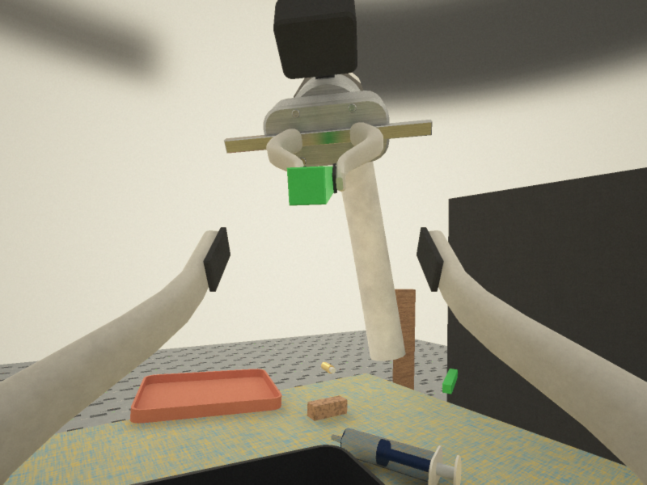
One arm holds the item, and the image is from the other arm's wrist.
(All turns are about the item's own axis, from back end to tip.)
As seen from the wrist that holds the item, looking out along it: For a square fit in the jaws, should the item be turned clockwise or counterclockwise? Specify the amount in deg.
clockwise, 2 degrees

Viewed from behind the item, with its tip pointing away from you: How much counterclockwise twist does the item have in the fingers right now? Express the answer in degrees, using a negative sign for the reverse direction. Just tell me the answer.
2

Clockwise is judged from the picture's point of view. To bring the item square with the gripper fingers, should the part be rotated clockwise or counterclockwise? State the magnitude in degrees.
counterclockwise, 2 degrees
